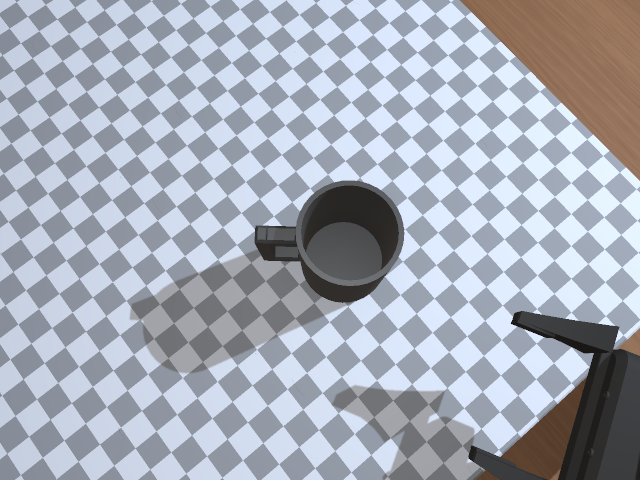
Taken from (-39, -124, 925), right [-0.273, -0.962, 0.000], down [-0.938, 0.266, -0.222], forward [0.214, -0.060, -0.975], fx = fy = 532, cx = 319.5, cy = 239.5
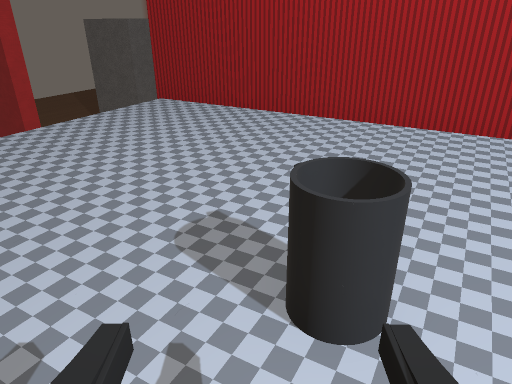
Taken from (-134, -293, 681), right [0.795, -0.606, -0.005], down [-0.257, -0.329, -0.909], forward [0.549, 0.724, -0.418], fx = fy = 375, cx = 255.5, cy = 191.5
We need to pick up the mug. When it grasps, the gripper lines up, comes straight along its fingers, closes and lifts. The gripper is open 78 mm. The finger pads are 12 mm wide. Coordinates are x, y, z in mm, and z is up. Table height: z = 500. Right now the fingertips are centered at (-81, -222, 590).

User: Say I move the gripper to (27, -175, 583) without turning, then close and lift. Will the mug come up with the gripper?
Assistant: Yes
